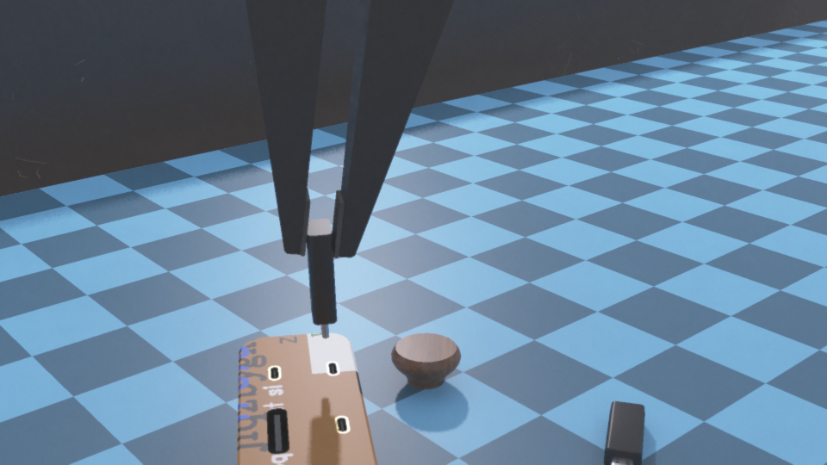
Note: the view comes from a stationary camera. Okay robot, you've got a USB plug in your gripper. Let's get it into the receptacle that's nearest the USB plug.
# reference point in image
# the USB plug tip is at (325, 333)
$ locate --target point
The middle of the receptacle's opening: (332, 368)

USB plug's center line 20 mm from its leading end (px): (322, 282)
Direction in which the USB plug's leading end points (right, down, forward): [0.02, 0.91, 0.42]
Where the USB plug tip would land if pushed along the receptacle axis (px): (326, 366)
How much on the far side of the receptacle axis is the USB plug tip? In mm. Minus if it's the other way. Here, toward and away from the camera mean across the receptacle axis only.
1.9
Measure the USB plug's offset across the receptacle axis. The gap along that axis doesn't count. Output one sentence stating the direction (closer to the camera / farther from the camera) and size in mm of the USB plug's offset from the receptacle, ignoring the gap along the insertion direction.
The USB plug is 1.9 mm farther from the camera.
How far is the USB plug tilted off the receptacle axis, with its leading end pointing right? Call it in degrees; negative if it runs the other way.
1.3
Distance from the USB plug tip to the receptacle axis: 3.0 mm
